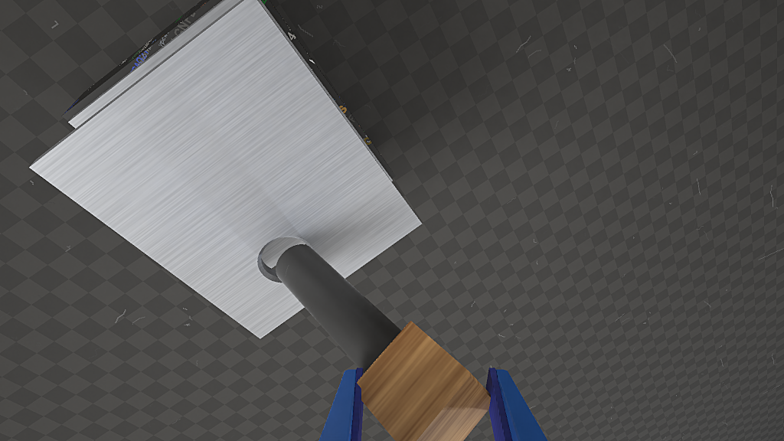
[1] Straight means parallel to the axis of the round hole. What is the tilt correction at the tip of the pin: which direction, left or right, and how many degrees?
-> Right, 21°
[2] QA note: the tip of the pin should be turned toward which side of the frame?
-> Right
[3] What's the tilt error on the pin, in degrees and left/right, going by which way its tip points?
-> 21° left
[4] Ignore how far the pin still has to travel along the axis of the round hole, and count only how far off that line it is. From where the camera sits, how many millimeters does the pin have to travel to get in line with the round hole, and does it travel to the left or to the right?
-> 2.5 mm, to the left
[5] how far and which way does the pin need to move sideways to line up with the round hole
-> 2.5 mm left
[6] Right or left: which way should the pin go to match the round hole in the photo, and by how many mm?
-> Left, 2.5 mm
